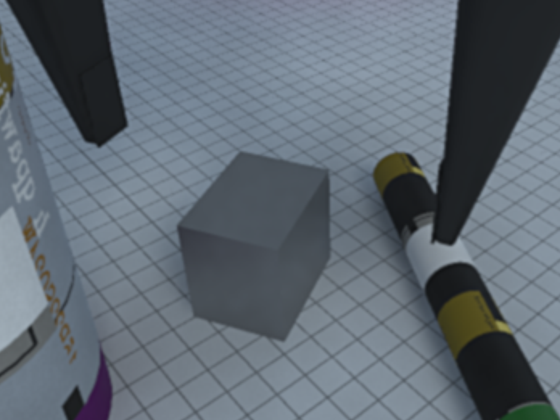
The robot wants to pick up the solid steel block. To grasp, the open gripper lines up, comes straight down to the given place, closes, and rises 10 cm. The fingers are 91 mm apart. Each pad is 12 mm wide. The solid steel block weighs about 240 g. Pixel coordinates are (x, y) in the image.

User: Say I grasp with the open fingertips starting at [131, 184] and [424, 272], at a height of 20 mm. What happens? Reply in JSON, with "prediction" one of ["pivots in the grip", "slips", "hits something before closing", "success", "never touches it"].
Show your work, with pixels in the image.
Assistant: Way in: clear.
The fingers overlap it by 13 mm from their tips.
Width at the pads: 27 mm
Once gripped, the pads press on it head-on.
Weight: about 240 g
Center of mass: [261, 243], 3 mm horizontally from the middle of where it's gripped
The pads can hold that.
Answer: {"prediction": "success"}
